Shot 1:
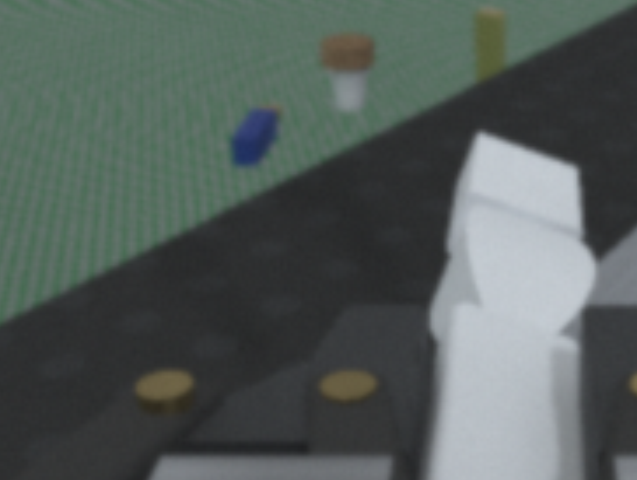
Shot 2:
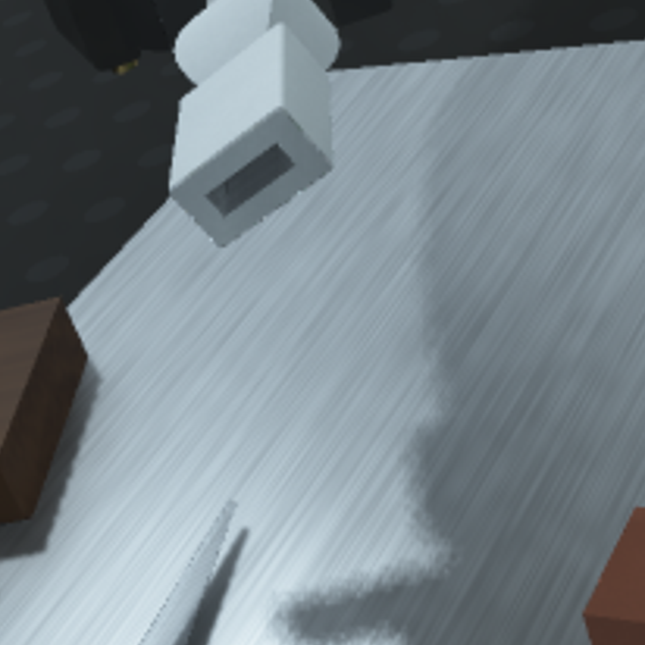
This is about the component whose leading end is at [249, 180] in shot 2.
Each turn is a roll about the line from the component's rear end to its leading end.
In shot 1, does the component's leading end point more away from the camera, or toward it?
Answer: Away
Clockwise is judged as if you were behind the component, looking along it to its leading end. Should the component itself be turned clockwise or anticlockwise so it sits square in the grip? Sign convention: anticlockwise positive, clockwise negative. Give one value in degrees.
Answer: 21
